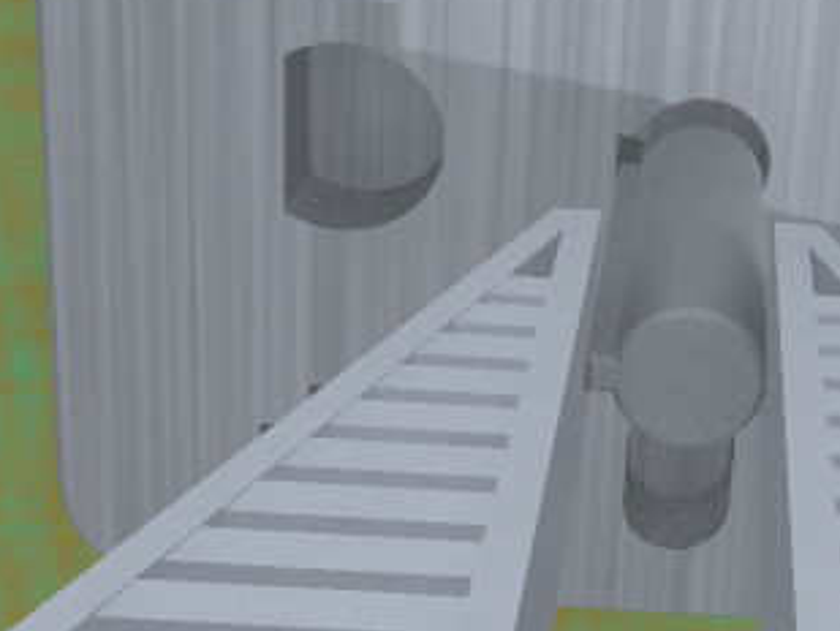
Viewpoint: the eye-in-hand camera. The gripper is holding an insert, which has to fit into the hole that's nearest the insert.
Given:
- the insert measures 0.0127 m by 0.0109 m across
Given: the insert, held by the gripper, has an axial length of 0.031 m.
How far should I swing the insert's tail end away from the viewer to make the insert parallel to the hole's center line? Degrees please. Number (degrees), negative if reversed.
0

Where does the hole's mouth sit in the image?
[702, 162]

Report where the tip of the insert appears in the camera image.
[701, 180]

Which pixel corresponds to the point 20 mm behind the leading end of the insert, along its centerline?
[693, 298]

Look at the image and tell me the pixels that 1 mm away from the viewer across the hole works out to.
10.1

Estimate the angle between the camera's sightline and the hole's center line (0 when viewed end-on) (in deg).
26 degrees

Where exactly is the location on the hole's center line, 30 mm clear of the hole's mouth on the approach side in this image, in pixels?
[691, 344]

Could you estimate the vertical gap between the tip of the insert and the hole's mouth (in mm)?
3.6 mm

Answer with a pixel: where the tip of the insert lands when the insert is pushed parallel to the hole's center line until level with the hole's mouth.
[702, 162]

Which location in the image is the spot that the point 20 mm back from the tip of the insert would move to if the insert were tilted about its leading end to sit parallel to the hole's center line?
[694, 298]
